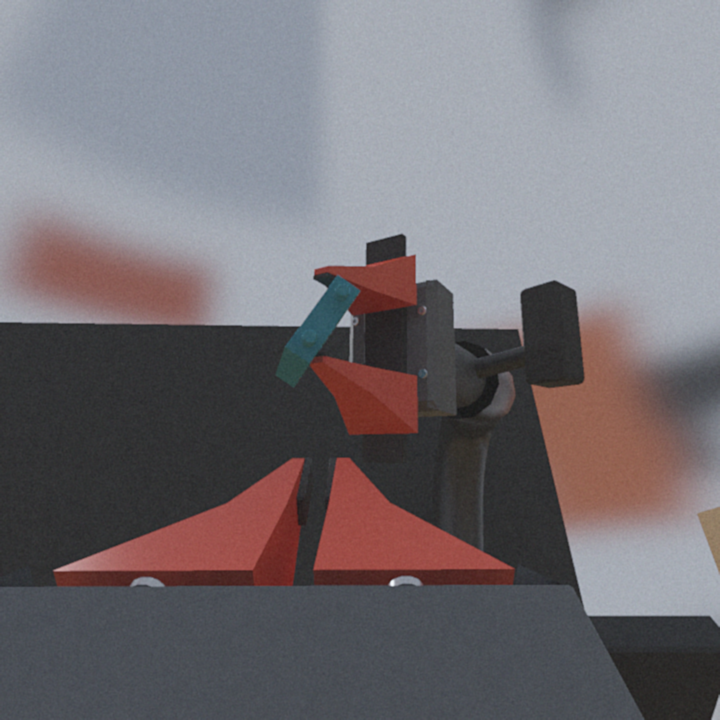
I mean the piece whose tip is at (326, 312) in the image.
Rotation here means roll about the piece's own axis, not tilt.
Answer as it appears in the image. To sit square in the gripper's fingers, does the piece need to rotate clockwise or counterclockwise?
Counterclockwise
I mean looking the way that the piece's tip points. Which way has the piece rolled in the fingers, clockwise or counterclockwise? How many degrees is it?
Counterclockwise, 32°
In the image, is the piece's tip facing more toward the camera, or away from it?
Toward
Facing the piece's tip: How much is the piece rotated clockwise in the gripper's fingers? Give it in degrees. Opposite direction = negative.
32
